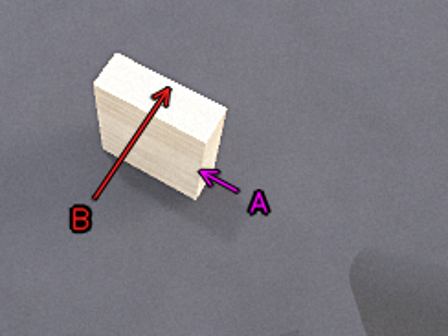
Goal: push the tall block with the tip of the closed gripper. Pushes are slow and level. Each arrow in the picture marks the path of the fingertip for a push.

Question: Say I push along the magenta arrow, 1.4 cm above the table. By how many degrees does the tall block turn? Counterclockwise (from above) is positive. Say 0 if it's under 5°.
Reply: 0

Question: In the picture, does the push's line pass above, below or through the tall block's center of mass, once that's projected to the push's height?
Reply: Through it

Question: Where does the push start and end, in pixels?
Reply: From (237, 190) to (201, 171)
